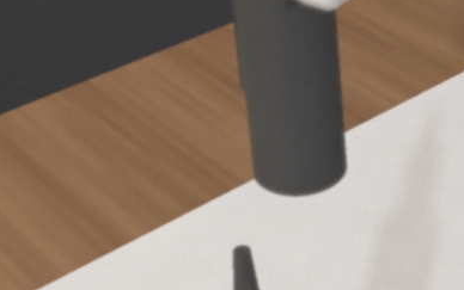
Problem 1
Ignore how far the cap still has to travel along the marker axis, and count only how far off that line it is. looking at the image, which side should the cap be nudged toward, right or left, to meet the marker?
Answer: left
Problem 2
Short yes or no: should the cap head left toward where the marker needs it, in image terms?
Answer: Yes
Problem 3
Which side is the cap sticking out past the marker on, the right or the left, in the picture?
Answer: right
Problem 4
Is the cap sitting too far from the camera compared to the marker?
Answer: Yes
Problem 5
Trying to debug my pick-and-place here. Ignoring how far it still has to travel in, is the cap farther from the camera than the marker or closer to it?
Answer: Farther
